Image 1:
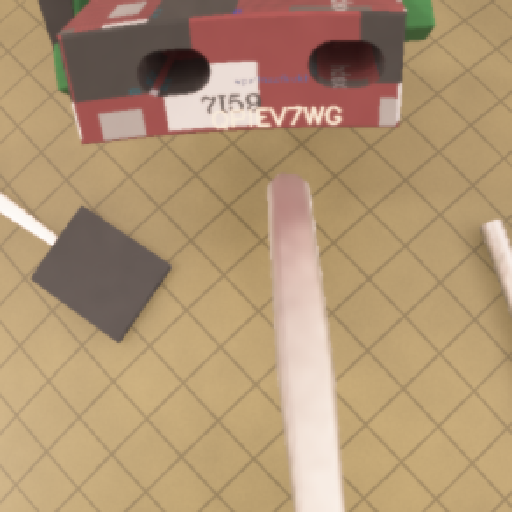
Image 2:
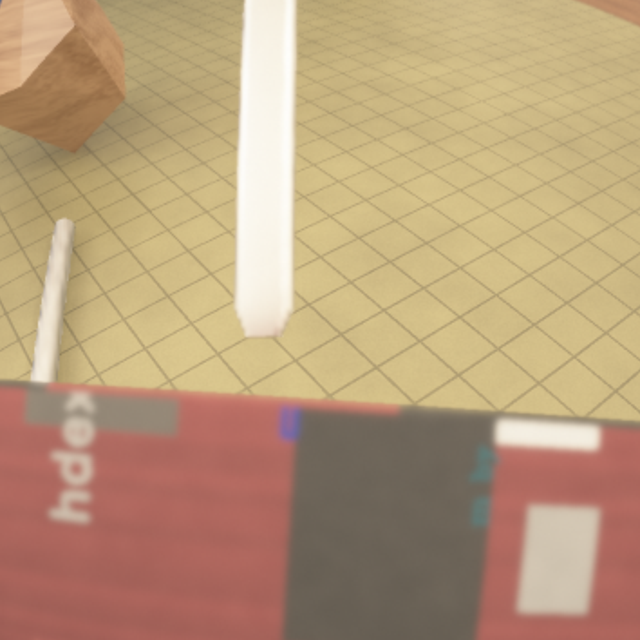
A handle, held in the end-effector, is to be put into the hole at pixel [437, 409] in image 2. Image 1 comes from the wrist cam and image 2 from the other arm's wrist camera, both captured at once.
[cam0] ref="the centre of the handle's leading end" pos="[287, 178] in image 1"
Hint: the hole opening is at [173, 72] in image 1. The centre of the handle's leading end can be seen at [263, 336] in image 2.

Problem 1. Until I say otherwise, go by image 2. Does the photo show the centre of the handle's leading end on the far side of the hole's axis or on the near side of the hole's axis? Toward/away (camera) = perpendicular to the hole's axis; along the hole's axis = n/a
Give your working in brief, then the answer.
Image 2: leading end at [263, 336], hole at [437, 409]
Image 1: leading end at [287, 178], hole at [173, 72]
Let g be the gap along the axis, d the offset away from image 2's camera, and s the offset to the right in image 2
s ≈ -21.0 mm
In image 2 it looks 8.5 mm out along the axis: 1.0 g - 0.02 d = 8.5
In image 1 it looks 10.7 mm out along the axis: 0.41 g + 0.76 d + 0.5 s = 10.7
Solving: g = 9.0 mm, d = 23.1 mm
Answer: Far side

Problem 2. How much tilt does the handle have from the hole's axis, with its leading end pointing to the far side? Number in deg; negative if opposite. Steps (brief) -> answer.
Leading end at [263, 336]
50 mm back along its center line: [269, 25]
If it were straight, that would be at [290, 24]
The difference has a component of 1.1 px to the far side
At about 3.4 px/mm, that's 1.1 / 3.4 = 0.3 mm
Its back end leans asin(0.3 / 50) = 0° that way
Answer: 0

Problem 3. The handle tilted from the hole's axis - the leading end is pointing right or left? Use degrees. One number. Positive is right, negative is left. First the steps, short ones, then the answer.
Leading end at [263, 336]
50 mm back along its center line: [269, 25]
If it were straight, that would be at [290, 24]
The difference has a component of 21.1 px left
At about 6.36 px/mm, that's 21.1 / 6.36 = 3.3 mm
Its back end leans asin(3.3 / 50) = 4° that way, so its leading end points right
Answer: 4
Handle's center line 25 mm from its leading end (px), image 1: [294, 251]
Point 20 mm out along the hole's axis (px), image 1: [154, 114]
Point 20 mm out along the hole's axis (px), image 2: [446, 220]
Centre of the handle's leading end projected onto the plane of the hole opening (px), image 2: [259, 400]
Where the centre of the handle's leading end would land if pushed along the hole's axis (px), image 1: [288, 157]
